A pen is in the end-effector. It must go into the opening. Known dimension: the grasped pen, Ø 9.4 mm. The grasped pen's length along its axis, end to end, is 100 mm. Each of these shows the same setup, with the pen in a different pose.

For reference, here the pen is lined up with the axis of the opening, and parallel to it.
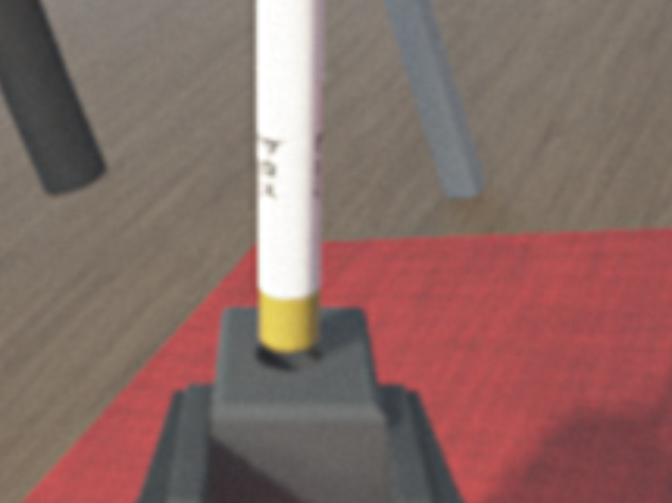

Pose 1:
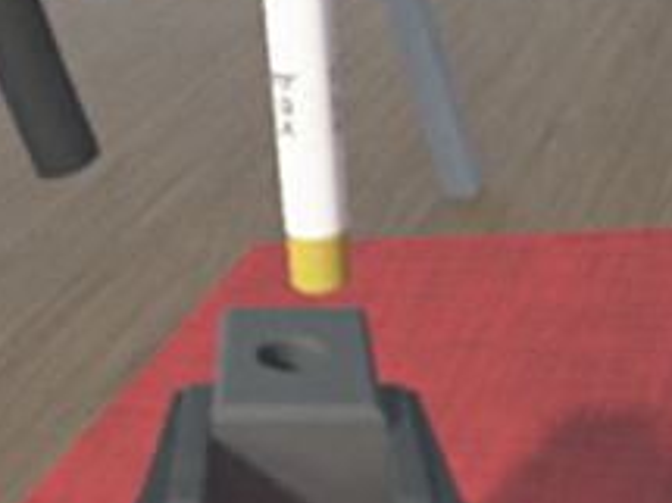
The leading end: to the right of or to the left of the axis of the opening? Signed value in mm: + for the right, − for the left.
5
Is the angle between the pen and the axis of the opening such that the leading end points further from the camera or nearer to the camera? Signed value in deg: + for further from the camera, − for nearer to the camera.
-0.3
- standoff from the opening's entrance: 13 mm

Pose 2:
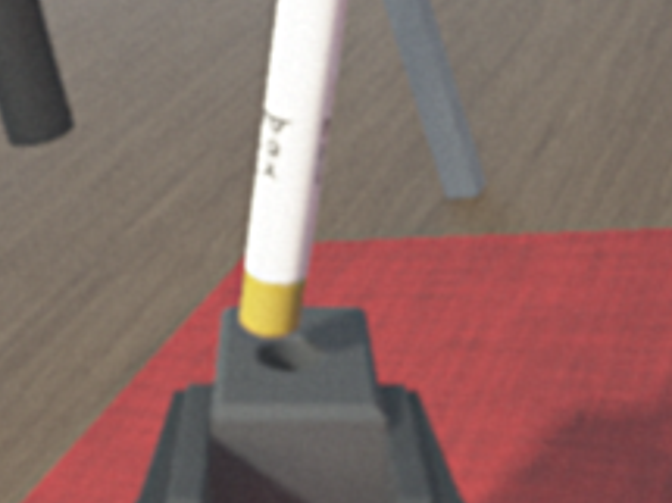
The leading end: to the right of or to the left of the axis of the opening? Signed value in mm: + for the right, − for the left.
-3
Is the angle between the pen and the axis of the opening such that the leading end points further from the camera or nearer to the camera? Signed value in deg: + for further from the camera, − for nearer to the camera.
1.1
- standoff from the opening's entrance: 7 mm

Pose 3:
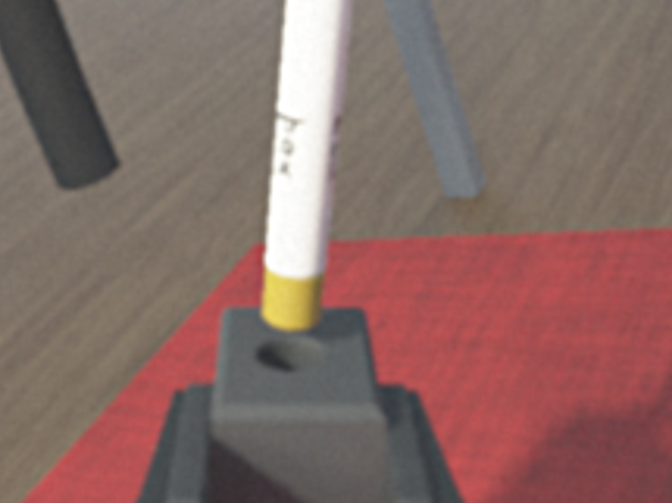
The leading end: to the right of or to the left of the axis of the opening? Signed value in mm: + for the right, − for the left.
0
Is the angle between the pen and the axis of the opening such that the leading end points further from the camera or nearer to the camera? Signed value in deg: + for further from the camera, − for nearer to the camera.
-0.7
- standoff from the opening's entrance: 5 mm

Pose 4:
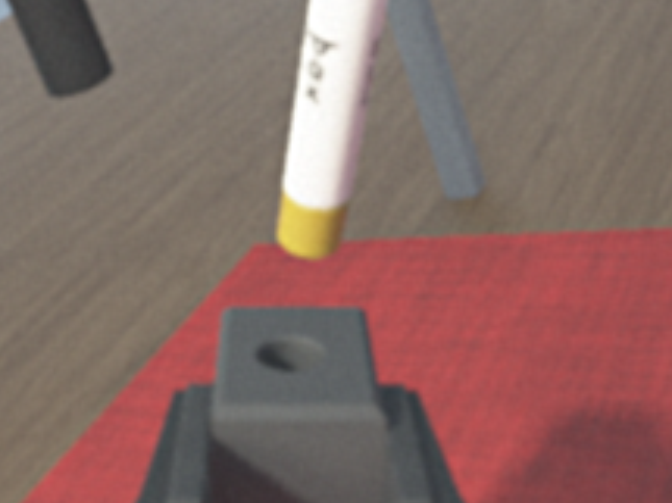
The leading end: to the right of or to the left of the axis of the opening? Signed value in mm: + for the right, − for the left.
3
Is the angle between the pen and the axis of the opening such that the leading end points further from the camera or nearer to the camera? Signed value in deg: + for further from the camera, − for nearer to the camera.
15.0
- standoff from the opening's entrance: 24 mm

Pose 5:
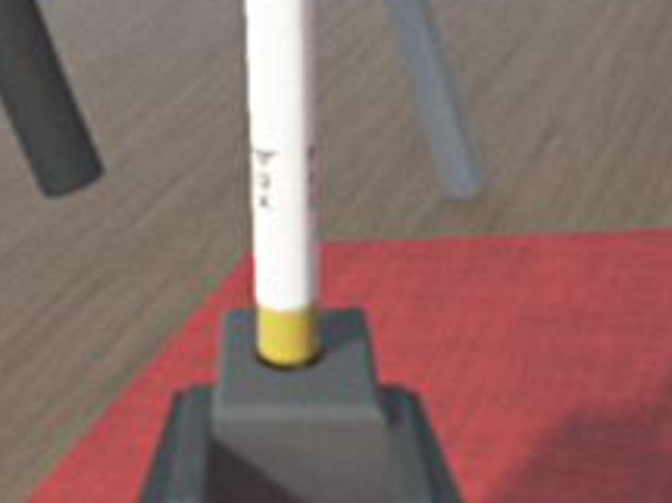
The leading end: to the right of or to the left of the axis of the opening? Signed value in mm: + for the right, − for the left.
0
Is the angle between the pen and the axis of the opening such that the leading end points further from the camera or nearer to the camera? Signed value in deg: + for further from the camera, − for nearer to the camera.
-1.5
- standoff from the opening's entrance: 0 mm

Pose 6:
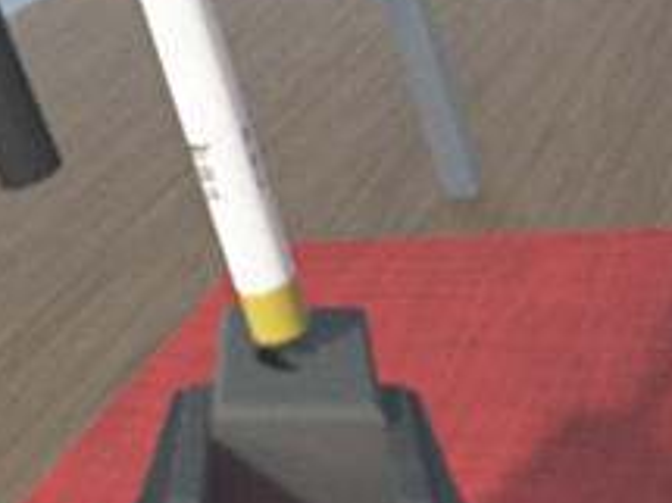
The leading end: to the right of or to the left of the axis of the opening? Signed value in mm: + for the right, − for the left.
-1
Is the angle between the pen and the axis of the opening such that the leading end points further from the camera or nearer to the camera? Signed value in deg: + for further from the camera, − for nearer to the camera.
-1.2
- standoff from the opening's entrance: 3 mm

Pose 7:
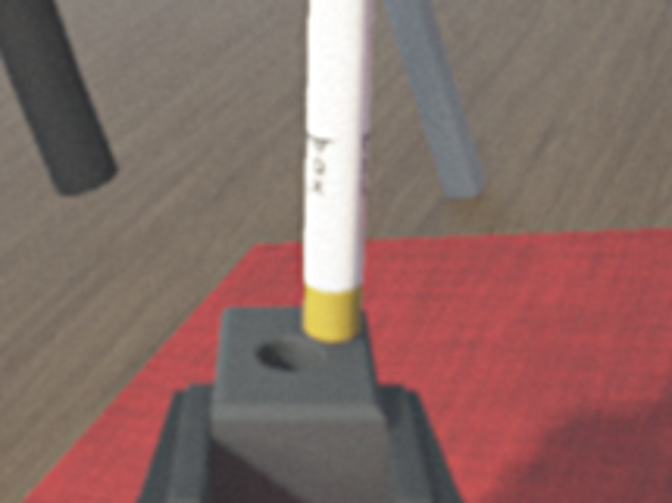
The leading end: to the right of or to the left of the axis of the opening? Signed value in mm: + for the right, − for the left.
7
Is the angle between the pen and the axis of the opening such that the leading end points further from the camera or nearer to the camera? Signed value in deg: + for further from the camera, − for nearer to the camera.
-0.3
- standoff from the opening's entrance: 0 mm
